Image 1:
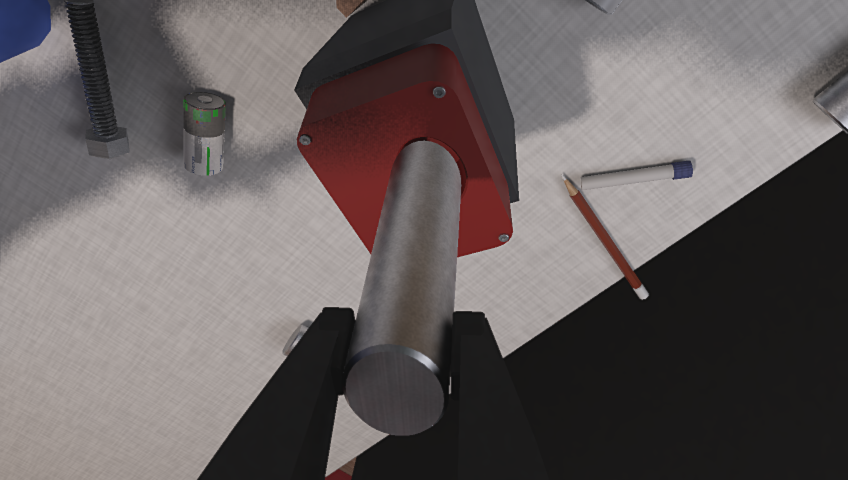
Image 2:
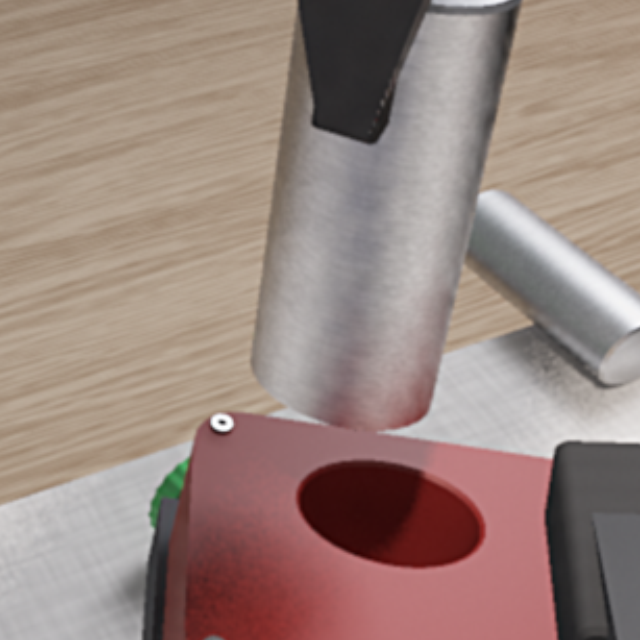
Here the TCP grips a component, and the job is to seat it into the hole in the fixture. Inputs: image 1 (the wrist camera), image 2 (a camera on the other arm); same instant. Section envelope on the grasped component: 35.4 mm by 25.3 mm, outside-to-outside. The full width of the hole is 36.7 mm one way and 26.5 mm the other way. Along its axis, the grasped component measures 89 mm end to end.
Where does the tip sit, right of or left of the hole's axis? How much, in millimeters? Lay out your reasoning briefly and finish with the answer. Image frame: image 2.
Tip at x=339, y=383, hole at x=391, y=512
Gap along the axis ≈ 26.7 mm
Pushed straight in, it lands at x=310, y=482
Its miss has a component of 86.4 px left
Scale that way ≈ 5.12 px/mm
Offset = 86.4 / 5.12 = 16.9 mm
So: 16.9 mm left
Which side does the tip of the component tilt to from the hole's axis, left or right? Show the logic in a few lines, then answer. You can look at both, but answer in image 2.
Tip at x=339, y=383
50 mm back along its center line: x=378, y=168
If it were straight, that would be at x=404, y=169
The difference has a component of 25.2 px left
At about 5.88 px/mm, that's 25.2 / 5.88 = 4.3 mm
Its back end leans asin(4.3 / 50) = 5° that way, so its tip points right
So: Right
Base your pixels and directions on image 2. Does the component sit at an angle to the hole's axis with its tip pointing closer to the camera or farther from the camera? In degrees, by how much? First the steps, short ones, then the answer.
Tip at x=339, y=383
50 mm back along its center line: x=378, y=168
If it were straight, that would be at x=404, y=169
The difference has a component of 5.8 px closer to the camera
At about 3.19 px/mm, that's 5.8 / 3.19 = 1.8 mm
Its back end leans asin(1.8 / 50) = 2° that way, so its tip points farther from the camera
So: 2° farther
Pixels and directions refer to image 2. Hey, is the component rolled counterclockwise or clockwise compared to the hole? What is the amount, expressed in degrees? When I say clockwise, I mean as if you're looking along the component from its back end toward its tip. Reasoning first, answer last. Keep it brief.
Across its tip, its midline runs from x=259, y=356 to x=422, y=411
Matched to the hole, that would run from x=253, y=376 to x=426, y=390
So it's rolled about 21° clockwise
So: 21° clockwise
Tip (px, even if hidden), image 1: x=425, y=182
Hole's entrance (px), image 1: x=432, y=174
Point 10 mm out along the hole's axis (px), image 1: x=431, y=189
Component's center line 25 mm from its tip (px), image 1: x=419, y=226
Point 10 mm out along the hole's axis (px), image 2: x=403, y=476
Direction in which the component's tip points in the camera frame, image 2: [-0.08, 0.79, 0.60]
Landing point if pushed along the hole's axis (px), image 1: x=428, y=140
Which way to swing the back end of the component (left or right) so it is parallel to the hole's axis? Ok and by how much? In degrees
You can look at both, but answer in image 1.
3° right
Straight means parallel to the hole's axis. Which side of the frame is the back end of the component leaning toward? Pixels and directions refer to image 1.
Left
